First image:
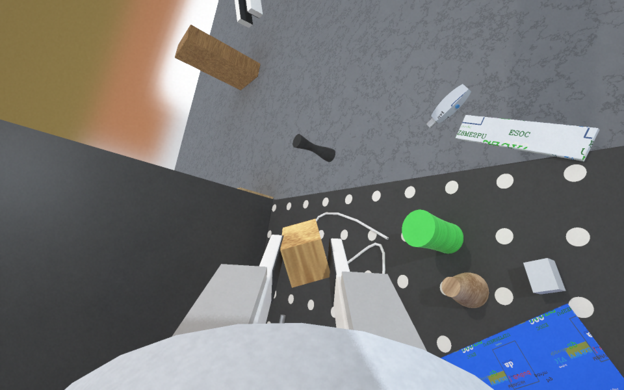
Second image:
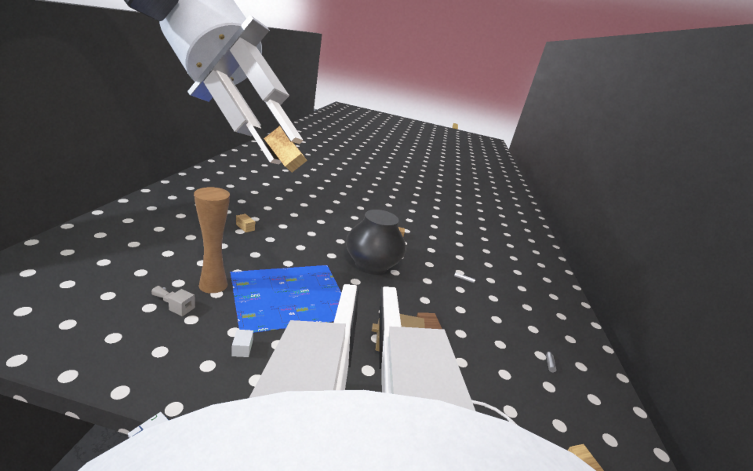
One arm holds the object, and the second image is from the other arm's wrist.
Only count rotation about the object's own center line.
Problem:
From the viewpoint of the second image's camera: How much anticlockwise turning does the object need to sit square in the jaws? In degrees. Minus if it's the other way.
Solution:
19
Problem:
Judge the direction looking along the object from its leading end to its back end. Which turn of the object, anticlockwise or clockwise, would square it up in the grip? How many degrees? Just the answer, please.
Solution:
19° anticlockwise
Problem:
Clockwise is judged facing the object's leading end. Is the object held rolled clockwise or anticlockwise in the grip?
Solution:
Clockwise
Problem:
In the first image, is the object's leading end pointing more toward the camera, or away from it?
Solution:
Away
